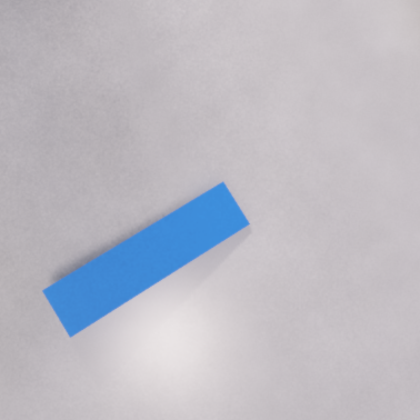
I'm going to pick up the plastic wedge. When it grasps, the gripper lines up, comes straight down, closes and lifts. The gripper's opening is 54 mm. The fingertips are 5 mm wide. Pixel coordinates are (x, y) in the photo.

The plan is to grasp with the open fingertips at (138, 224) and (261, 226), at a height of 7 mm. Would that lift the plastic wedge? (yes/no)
no
